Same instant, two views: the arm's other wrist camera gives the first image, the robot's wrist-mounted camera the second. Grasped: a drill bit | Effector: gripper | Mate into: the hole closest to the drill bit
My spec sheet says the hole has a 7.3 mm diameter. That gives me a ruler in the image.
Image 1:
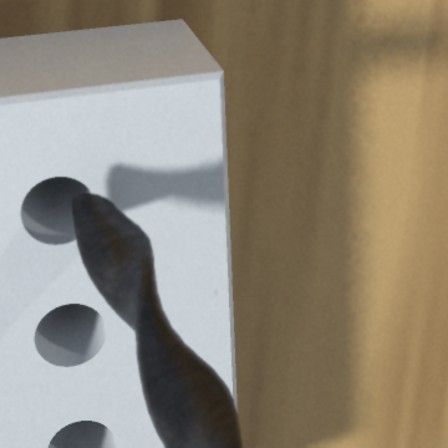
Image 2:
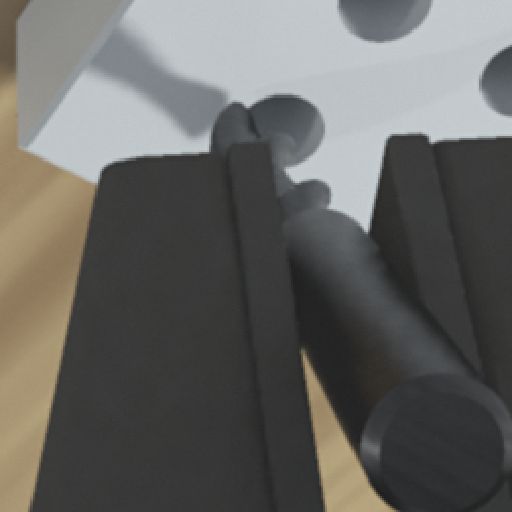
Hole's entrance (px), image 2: x=279, y=132
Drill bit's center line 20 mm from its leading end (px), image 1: x=183, y=390
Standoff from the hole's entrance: 2.3 mm
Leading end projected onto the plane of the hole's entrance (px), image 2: x=237, y=122
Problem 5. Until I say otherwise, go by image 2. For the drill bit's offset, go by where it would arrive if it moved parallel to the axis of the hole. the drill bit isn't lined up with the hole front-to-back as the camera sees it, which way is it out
forward, toward the camera
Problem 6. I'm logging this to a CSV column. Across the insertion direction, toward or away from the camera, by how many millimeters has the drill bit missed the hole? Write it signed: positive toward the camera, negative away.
1.8
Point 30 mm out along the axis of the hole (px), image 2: x=340, y=389
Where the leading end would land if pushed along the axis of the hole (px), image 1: x=93, y=196
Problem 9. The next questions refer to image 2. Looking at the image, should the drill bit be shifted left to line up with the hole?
No
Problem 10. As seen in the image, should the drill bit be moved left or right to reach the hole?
Right
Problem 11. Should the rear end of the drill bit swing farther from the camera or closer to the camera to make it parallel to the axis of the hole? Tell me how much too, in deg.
Farther, 23 degrees
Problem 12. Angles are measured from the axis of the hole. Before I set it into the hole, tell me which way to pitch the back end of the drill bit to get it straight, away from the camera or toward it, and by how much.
Away from the camera by 23°
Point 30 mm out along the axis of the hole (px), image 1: x=89, y=434
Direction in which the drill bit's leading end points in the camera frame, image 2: [-0.03, -0.17, 0.99]
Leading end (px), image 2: x=240, y=139
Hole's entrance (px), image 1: x=58, y=211
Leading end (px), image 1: x=95, y=207
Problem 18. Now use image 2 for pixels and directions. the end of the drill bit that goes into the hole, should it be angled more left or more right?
right
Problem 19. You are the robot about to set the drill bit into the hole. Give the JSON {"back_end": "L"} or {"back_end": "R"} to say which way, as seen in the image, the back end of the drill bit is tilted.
{"back_end": "R"}
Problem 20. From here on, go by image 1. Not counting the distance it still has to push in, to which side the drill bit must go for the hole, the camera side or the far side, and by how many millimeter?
To the far side, 0.7 mm.
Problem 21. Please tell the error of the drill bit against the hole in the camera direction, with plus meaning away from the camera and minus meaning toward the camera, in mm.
-0.7 mm
